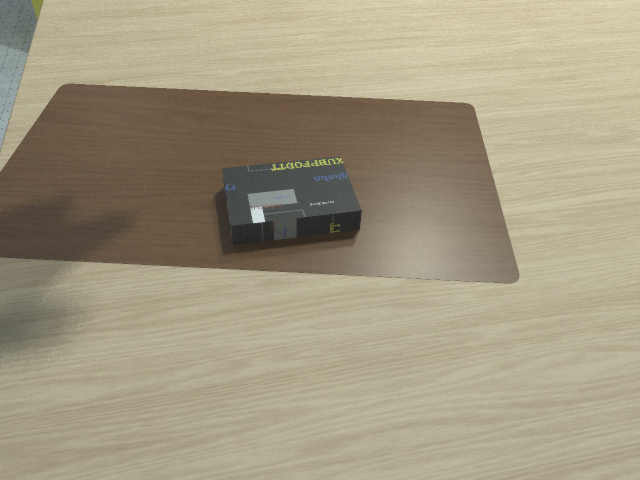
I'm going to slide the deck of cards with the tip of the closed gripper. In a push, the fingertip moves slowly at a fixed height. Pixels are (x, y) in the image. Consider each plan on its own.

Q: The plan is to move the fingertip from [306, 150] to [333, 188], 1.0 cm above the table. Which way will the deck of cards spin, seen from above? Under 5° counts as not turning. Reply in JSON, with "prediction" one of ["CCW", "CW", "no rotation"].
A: {"prediction": "CW"}

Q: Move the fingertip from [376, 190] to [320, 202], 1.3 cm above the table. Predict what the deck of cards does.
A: It slides, and turns clockwise by about 10° (seen from above).

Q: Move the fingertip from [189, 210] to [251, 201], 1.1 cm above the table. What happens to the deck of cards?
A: It slides along with almost no turn.

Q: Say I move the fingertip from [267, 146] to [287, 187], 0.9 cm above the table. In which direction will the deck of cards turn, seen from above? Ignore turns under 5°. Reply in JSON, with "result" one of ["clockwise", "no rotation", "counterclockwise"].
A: {"result": "no rotation"}

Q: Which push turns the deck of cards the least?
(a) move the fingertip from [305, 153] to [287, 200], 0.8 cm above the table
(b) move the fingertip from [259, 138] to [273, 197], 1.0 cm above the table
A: (a)

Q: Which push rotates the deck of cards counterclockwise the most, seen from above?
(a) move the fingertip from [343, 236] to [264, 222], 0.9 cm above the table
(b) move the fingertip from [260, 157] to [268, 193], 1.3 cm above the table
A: (b)
